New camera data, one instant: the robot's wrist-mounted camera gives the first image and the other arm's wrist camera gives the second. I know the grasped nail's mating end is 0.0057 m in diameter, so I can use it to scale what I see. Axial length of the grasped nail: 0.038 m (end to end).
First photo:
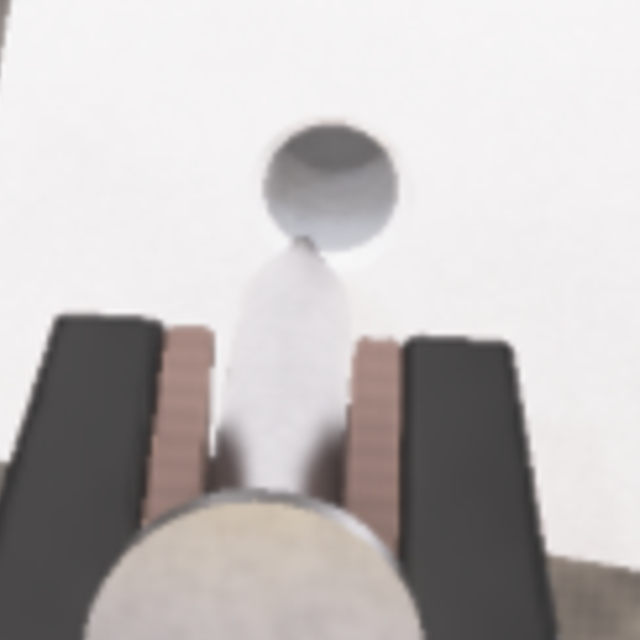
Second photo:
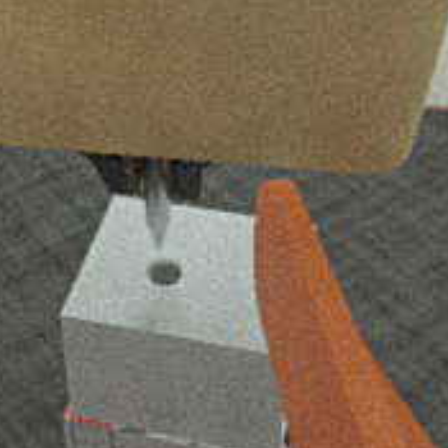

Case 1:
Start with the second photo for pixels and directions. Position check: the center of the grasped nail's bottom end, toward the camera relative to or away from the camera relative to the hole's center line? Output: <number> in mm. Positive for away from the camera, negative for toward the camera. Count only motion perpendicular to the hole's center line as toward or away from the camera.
0.4
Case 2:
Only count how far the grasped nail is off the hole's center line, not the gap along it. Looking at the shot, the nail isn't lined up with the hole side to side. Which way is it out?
Left
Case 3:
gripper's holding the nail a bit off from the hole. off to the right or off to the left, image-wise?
to the left
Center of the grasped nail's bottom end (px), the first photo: (303, 242)
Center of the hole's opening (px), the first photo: (330, 194)
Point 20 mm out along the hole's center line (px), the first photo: (320, 355)
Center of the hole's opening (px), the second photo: (164, 271)
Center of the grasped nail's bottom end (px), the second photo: (158, 247)
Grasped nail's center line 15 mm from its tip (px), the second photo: (156, 197)
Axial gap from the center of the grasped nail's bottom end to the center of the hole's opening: 7.3 mm
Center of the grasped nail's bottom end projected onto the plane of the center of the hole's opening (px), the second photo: (159, 270)
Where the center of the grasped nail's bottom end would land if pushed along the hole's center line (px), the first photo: (307, 189)
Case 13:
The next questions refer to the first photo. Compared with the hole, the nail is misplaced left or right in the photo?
Left
